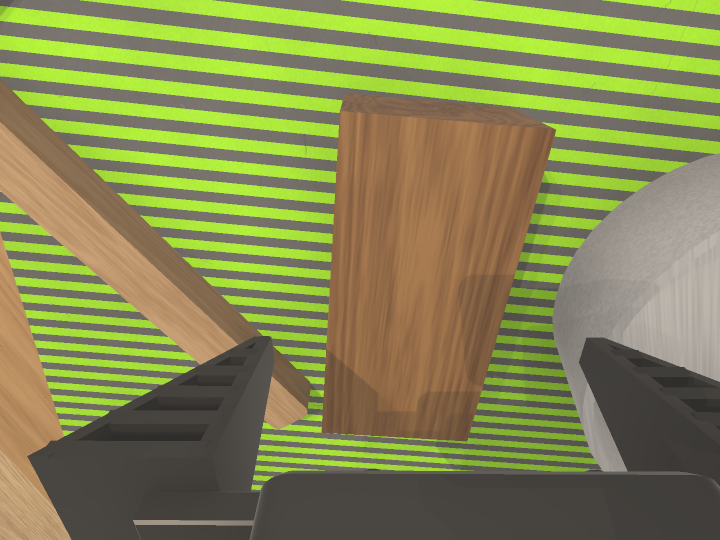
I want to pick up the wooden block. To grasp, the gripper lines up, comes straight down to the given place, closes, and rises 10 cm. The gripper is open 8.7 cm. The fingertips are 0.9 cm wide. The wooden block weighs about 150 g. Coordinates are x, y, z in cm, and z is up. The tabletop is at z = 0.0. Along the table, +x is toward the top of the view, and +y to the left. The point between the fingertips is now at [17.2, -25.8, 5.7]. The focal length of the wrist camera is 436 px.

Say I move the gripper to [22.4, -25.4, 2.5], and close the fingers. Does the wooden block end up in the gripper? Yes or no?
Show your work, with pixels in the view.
Open fingertips: [262, 135] and [563, 136]
Their height above the table: 2.5 cm
Way in: clear.
The fingers overlap it by 1.3 cm from their tips.
Width at the pads: 5.5 cm
Once gripped, the pads press on it head-on.
Weight: about 150 g
Center of mass: [410, 280], 5.2 cm horizontally from the middle of where it's gripped
The pads can hold that.
Answer: Yes
